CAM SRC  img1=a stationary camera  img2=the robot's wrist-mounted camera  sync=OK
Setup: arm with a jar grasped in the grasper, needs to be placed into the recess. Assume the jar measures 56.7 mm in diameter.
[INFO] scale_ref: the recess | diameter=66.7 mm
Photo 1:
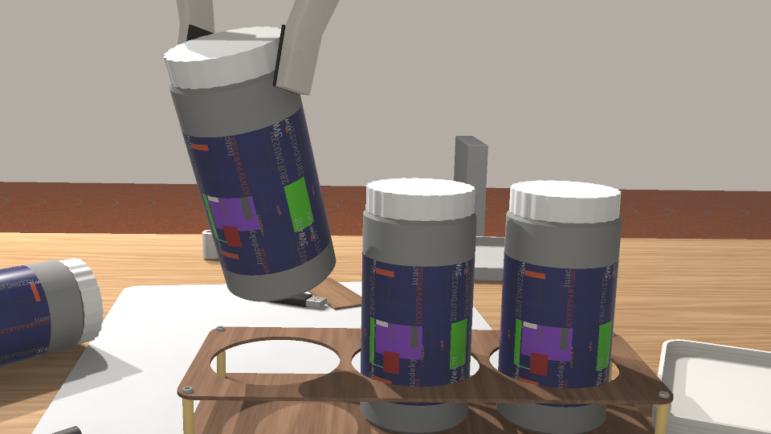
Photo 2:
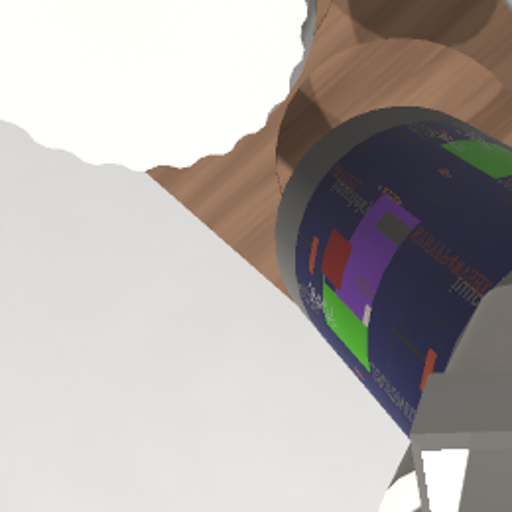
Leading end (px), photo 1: x=282, y=273
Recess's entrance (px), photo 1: x=275, y=359
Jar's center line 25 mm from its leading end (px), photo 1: x=271, y=230
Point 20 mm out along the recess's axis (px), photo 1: x=275, y=322
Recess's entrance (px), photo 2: x=409, y=169
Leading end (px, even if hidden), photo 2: x=400, y=231
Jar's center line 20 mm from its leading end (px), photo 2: x=436, y=260
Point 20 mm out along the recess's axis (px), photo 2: x=415, y=194
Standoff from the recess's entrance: 44.7 mm
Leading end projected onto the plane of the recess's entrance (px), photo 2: x=389, y=171
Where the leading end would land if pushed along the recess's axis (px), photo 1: x=282, y=355

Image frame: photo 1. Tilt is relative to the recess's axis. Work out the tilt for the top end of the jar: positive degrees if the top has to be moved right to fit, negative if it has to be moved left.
+12°

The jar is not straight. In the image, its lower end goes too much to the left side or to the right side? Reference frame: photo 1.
right

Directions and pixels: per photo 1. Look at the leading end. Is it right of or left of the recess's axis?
Right

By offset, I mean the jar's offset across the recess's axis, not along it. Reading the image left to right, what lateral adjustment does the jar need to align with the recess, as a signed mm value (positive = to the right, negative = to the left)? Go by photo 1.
-3.4 mm

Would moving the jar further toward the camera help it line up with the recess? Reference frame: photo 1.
Yes

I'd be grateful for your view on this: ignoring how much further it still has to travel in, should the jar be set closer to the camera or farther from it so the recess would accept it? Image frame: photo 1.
closer

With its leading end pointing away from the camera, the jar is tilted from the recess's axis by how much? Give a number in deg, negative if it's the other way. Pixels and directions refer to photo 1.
13
